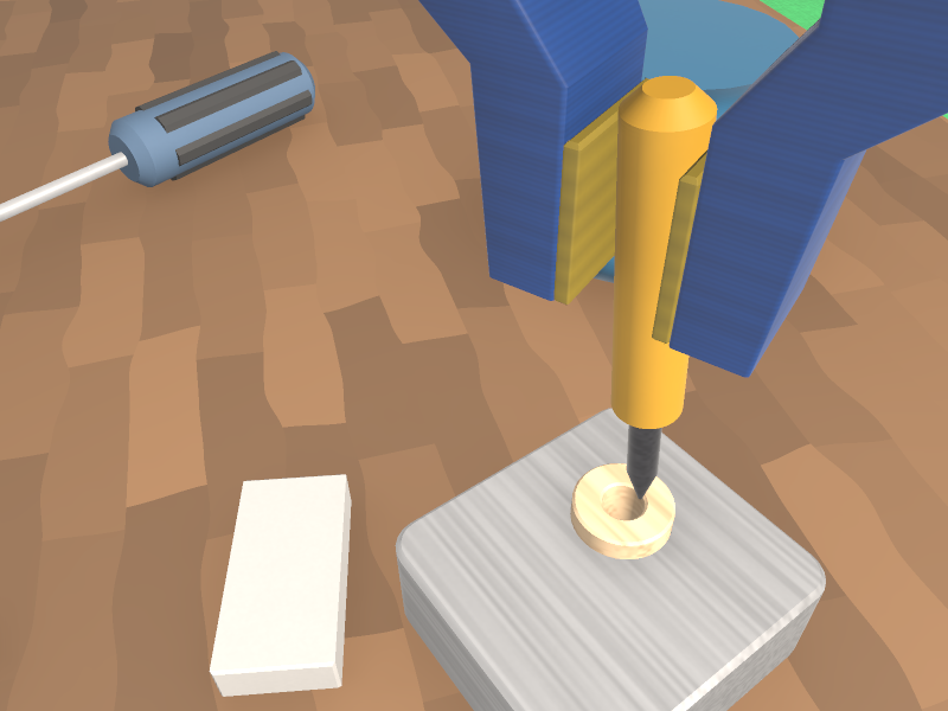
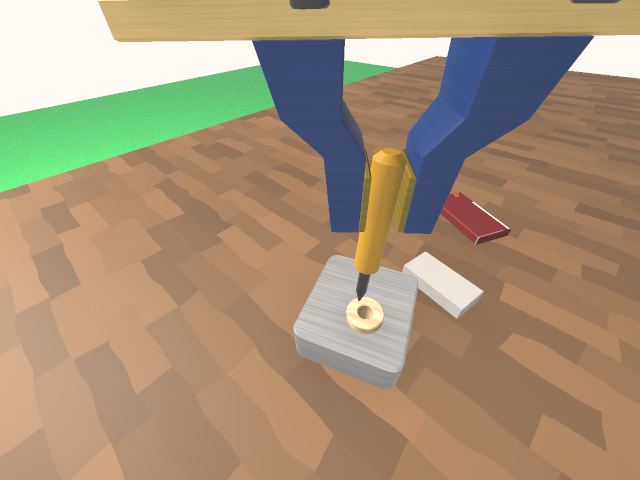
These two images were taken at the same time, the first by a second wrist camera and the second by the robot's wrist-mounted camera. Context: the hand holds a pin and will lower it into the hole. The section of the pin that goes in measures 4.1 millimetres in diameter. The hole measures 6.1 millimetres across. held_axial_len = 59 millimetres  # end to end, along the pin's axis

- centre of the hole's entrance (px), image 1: (623, 501)
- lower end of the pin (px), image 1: (640, 497)
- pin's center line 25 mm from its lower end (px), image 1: (649, 367)
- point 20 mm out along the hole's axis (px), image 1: (640, 403)
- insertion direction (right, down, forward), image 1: [0.02, 0.74, 0.67]
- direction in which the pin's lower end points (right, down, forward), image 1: [0.10, 0.73, 0.68]
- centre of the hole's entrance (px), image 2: (365, 311)
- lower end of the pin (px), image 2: (359, 300)
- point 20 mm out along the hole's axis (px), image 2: (371, 279)
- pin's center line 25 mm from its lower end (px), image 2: (369, 252)
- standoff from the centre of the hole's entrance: 4.7 mm
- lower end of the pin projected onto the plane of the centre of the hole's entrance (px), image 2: (358, 307)
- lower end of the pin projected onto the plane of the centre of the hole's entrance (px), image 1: (636, 518)
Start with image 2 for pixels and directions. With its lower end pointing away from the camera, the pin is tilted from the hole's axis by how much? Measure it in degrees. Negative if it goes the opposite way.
-4
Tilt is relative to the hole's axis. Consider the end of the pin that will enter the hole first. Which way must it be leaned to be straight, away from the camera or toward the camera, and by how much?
Away from the camera, 4°
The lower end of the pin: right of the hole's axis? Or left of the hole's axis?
left
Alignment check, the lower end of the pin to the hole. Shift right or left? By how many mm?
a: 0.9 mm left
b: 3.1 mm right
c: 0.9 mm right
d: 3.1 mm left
b
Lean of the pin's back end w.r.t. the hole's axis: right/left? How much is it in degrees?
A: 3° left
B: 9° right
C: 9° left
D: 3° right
D
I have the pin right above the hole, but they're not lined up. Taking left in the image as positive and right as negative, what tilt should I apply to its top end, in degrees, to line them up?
3°
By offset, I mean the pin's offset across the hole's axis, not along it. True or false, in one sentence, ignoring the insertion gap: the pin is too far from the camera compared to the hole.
True, it is too far from the camera.
